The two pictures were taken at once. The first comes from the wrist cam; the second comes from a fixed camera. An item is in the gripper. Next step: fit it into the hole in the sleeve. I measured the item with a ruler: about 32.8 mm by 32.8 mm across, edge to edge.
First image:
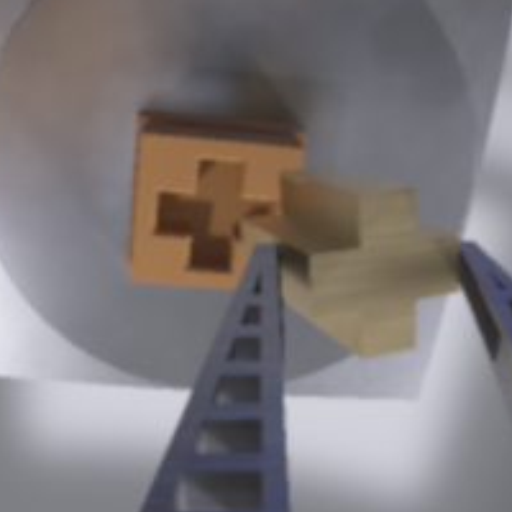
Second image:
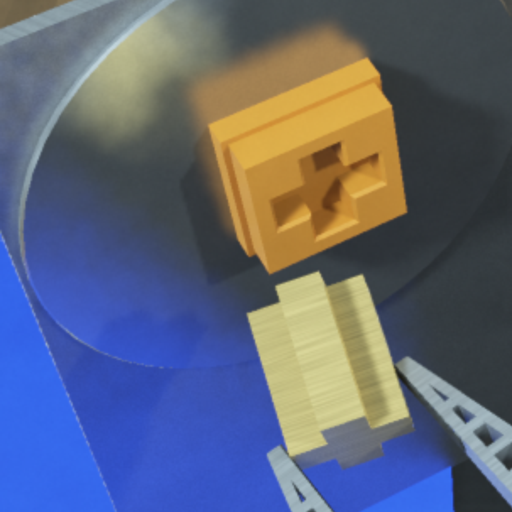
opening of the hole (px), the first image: (214, 217)
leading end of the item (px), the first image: (305, 235)
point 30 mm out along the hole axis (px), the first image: (220, 263)
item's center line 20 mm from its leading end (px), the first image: (339, 251)
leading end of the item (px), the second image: (309, 302)
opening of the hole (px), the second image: (329, 192)
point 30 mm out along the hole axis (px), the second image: (377, 262)
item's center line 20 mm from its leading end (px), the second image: (329, 366)
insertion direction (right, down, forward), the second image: [-0.50, -0.67, 0.54]
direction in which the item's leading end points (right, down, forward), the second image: [-0.32, -0.87, 0.39]
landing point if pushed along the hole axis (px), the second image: (268, 239)
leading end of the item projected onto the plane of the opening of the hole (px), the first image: (290, 197)
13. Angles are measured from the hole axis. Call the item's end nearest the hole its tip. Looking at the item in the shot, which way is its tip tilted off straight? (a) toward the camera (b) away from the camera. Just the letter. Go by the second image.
a
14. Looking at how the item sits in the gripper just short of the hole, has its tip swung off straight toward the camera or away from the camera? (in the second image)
Its tip has swung 11° toward the camera.
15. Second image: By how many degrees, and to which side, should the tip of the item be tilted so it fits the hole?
14° to the left
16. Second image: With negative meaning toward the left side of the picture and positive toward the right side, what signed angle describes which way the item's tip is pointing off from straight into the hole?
+14°
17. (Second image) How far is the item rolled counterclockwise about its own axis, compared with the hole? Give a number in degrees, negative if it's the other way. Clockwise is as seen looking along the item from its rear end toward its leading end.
8
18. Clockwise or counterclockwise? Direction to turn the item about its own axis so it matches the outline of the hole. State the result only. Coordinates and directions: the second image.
clockwise
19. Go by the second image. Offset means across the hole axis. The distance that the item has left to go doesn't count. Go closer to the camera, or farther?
Closer.
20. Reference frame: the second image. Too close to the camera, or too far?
Too far.
